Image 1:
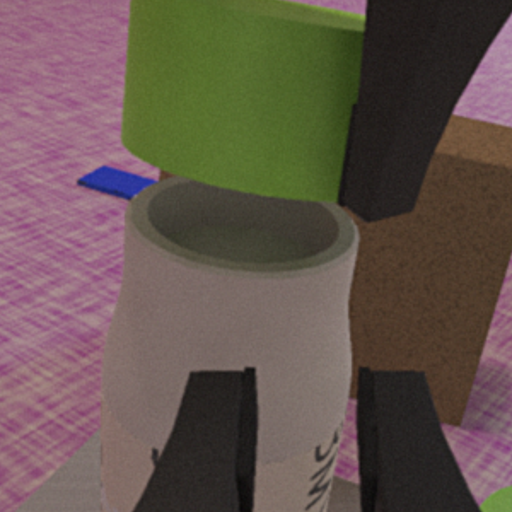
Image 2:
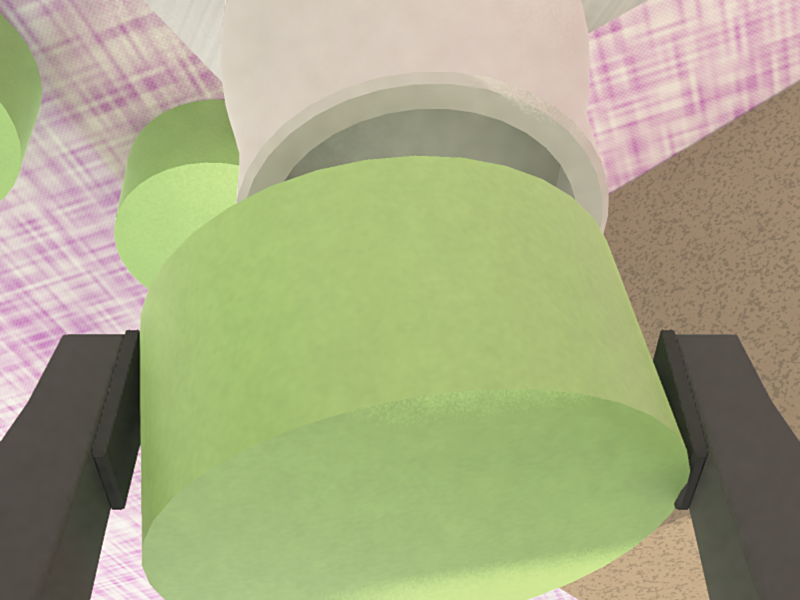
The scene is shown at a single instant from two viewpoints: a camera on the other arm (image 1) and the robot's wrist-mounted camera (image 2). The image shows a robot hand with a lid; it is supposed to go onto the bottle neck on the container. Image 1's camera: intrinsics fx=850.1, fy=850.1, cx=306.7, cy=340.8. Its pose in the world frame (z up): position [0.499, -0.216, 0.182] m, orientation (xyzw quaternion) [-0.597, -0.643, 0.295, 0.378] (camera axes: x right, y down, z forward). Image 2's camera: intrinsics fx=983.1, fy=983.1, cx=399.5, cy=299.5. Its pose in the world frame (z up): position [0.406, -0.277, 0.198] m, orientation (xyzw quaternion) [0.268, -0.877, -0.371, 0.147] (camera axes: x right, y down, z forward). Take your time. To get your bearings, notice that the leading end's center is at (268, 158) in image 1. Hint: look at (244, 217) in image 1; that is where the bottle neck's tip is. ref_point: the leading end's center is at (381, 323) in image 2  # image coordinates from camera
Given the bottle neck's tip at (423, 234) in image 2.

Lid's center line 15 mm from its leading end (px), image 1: (281, 67)
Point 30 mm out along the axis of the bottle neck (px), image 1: (261, 51)
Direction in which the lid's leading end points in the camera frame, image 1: [-0.16, 0.90, 0.41]
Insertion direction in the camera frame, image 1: [-0.14, 0.83, 0.54]
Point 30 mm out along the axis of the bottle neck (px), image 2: (447, 452)
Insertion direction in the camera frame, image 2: [-0.06, -0.73, 0.68]
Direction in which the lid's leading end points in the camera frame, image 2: [-0.16, -0.79, 0.59]
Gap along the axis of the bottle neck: 13.5 mm
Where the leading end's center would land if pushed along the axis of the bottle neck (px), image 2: (376, 236)
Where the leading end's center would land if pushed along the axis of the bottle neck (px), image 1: (259, 229)

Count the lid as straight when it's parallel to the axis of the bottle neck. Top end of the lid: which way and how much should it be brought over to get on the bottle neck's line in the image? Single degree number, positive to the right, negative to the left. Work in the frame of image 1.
-1.6°

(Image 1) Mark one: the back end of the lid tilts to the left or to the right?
right

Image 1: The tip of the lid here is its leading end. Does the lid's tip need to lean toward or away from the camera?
It needs to lean away from the camera.

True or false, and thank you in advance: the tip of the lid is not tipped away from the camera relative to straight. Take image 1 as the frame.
True

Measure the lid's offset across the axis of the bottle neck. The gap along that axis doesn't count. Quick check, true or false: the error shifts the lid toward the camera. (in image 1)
True

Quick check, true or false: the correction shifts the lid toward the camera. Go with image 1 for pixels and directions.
False

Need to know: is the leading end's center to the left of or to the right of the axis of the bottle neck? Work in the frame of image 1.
Right

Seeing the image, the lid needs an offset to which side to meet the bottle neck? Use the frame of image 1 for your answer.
The left

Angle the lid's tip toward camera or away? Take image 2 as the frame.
away

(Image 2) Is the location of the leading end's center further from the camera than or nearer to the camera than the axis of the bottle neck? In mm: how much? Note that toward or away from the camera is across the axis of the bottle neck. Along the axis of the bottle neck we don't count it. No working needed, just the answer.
0.4 mm nearer
